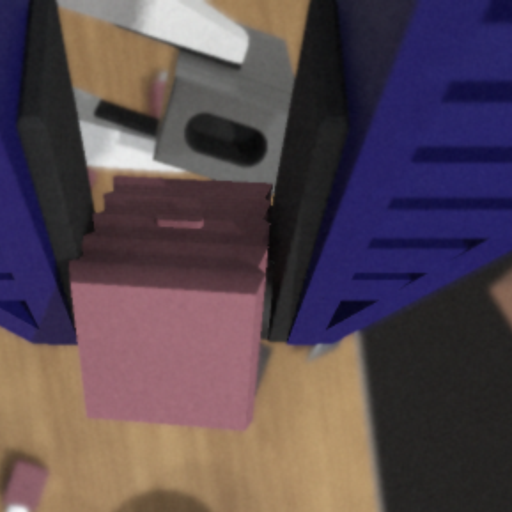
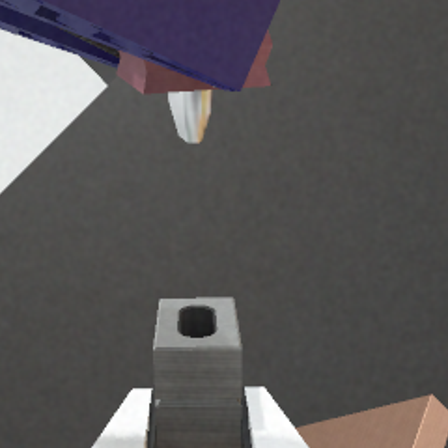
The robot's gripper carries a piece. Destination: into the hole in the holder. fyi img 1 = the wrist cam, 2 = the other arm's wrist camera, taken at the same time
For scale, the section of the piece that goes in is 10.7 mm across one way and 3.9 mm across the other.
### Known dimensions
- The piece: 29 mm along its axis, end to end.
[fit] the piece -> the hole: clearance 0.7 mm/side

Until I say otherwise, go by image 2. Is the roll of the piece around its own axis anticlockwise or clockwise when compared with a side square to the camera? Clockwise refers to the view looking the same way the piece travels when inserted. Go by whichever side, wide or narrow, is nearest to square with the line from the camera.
anticlockwise
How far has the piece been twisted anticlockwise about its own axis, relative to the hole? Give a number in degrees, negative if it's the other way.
16.8
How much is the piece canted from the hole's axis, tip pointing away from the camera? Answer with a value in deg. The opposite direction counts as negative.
5.2
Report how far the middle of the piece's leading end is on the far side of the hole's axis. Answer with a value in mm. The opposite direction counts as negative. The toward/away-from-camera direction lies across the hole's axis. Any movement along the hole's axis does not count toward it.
-3.9
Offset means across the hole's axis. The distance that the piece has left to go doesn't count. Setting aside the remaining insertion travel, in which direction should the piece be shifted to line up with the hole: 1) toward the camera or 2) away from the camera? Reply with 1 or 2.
2
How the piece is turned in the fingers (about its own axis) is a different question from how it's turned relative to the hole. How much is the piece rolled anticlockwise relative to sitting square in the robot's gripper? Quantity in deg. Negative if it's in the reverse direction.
-0.1
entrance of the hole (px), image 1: [226, 140]
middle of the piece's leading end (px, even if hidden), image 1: [198, 220]
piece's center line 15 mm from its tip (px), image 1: [182, 284]
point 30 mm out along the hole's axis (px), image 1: [227, 237]
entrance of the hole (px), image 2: [197, 320]
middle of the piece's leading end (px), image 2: [190, 137]
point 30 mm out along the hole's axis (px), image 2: [194, 127]
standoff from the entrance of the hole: 29.0 mm
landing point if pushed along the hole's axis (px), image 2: [193, 330]
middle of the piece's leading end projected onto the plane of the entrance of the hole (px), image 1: [202, 129]
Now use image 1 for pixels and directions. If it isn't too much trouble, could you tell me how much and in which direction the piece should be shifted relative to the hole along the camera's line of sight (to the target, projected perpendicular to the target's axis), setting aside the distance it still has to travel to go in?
1.7 mm away from the camera
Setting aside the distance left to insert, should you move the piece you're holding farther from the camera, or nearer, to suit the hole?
Farther
